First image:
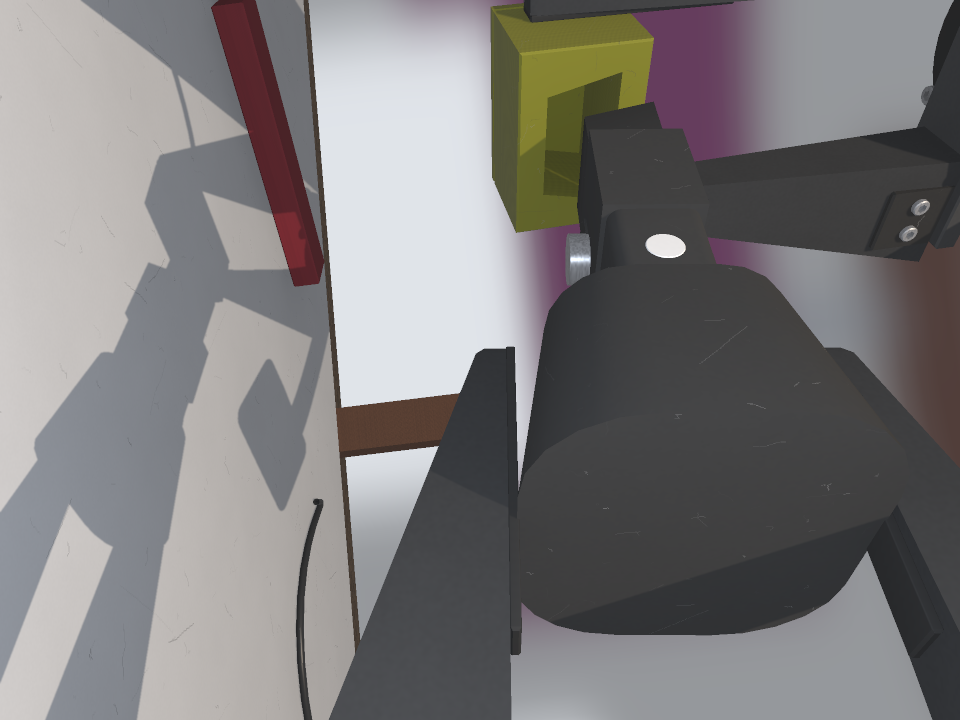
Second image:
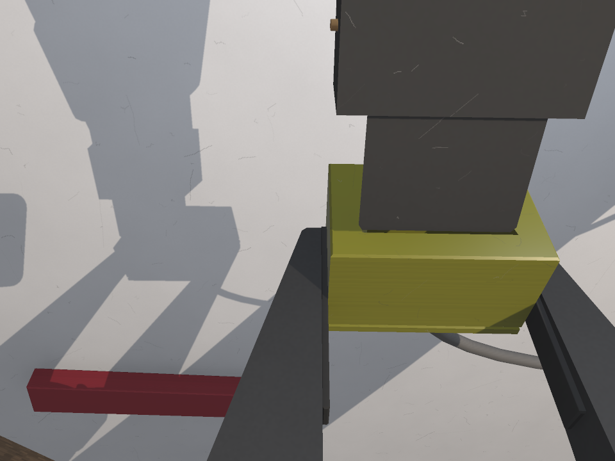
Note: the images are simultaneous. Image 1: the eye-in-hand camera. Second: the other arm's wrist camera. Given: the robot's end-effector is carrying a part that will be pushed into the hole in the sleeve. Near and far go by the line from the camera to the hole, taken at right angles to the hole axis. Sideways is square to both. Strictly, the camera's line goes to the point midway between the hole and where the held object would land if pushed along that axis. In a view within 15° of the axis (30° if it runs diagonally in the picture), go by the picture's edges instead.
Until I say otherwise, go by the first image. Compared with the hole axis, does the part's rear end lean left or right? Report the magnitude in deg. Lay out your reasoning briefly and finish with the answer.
Tip at (611, 160)
50 mm back along its center line: (647, 329)
If it were straight, that would be at (720, 323)
The difference has a component of 64.1 px left
At about 6.71 px/mm, that's 64.1 / 6.71 = 9.6 mm
Its rear end leans asin(9.6 / 50) = 11° that way, so its tip points right
Final answer: left, 11°
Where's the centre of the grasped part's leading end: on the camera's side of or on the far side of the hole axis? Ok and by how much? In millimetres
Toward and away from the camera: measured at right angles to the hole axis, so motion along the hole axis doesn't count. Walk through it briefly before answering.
The first image: tip at (611, 160), hole at (580, 144)
The second image: tip at (428, 212), hole at (433, 206)
Let g be the gap along the axis, d the offset away from the first image's camera, and s the offset to the right in the first image
s ≈ 3.4 mm
In the first image it looks 6.2 mm out along the axis: 0.57 g + 0.82 d - 0.02 s = 6.2
In the second image it looks -1.3 mm out along the axis: 0.75 g - 0.52 d - 0.41 s = -1.3
Solving: g = 3.7 mm, d = 5.1 mm
Final answer: far side, 5.1 mm
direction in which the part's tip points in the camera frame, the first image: [0.02, -0.70, 0.71]
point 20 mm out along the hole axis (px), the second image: (457, 114)
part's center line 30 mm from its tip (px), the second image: (459, 30)
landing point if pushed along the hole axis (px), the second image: (425, 227)
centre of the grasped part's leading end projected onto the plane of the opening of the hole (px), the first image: (605, 151)
